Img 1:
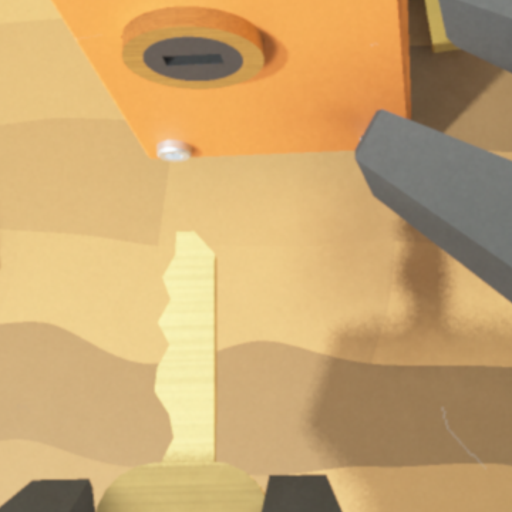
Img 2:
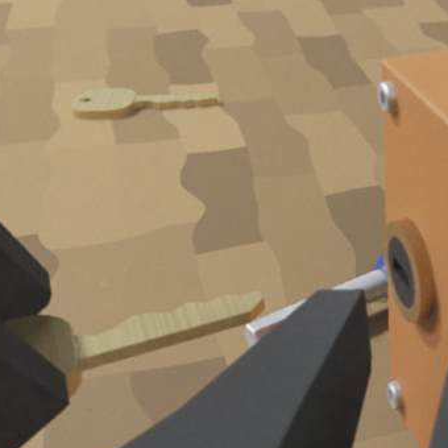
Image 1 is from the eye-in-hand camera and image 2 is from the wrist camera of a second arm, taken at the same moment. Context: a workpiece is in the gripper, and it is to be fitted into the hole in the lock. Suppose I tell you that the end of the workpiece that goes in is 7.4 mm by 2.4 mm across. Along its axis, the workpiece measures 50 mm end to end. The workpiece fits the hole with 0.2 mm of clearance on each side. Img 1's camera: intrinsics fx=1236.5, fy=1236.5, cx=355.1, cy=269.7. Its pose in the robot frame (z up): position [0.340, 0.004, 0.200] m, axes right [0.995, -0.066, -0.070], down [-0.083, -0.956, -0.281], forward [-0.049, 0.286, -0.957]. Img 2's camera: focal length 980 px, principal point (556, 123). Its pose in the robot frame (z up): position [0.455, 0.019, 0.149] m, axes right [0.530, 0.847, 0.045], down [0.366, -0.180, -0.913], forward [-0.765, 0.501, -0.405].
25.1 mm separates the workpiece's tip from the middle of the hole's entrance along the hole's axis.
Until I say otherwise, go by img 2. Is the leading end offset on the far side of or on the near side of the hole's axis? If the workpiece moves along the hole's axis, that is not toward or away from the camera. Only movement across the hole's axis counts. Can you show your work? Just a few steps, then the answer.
Img 2: leading end at (262, 299), hole at (401, 272)
Img 1: leading end at (186, 234), hole at (193, 59)
Let g be the gap along the axis, d the offset away from img 2's camera, and s the offset downward in img 2
s ≈ -1.1 mm
In img 2 it looks 23.8 mm out along the axis: 0.96 g + 0.29 d = 23.8
In img 1 it looks -0.3 mm across the axis (right is positive): -0.7 d + 0.72 s = -0.3
Solving: g = 25.0 mm, d = -0.7 mm
Answer: Near side

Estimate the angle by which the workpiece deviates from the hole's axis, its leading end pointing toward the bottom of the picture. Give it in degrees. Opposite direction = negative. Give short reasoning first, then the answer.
Leading end at (262, 299)
30 mm back along its center line: (71, 353)
If it were straight, that would be at (69, 346)
The difference has a component of 6.7 px toward the bottom of the picture
At about 6.4 px/mm, that's 6.7 / 6.4 = 1.0 mm
Its rear end leans asin(1.0 / 30) = 2° that way, so its leading end points toward the top of the picture
Answer: -2

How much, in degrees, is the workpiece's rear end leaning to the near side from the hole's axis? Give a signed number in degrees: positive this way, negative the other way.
-1
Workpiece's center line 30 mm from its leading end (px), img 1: (184, 471)
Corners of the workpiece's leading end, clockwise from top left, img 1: (176, 231), (194, 231), (196, 236), (179, 237)
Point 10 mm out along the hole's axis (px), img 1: (191, 128)
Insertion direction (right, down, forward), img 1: [-0.02, -0.96, 0.28]
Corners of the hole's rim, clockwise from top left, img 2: (393, 255), (408, 276), (409, 289), (393, 268)
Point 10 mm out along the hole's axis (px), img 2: (348, 285)
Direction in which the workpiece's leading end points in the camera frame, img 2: [0.87, -0.20, 0.45]
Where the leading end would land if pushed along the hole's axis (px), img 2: (400, 266)
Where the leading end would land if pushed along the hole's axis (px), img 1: (190, 55)

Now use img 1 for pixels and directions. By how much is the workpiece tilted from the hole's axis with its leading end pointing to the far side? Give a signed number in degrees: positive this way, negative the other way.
-2

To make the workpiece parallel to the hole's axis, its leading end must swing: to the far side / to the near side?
Far side
